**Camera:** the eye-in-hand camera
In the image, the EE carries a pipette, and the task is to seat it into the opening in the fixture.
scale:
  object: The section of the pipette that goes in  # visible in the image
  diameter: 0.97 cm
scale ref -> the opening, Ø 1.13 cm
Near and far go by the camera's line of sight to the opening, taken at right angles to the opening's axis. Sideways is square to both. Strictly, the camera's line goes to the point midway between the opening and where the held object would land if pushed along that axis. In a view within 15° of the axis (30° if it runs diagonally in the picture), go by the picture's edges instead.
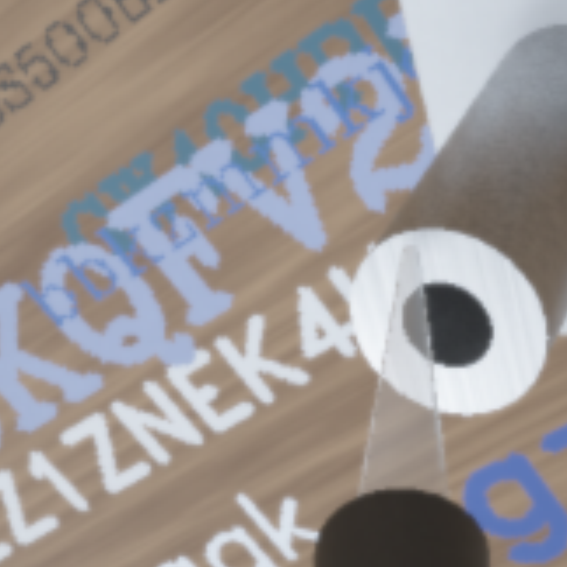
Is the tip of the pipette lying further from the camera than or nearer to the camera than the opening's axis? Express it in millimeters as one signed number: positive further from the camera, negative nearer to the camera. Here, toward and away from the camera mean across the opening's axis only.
-7.0
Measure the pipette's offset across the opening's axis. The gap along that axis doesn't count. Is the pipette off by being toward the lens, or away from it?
Toward the lens, 7.0 mm.
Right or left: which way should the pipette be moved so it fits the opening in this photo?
right
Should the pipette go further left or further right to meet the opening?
right
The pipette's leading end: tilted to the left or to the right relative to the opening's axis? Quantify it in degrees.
16 deg left
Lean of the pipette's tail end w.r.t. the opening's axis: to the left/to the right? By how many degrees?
16 deg right
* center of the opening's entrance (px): (447, 325)
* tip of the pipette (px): (410, 252)
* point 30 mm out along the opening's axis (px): (360, 474)
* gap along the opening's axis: 2.0 mm
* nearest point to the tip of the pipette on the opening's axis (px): (441, 334)
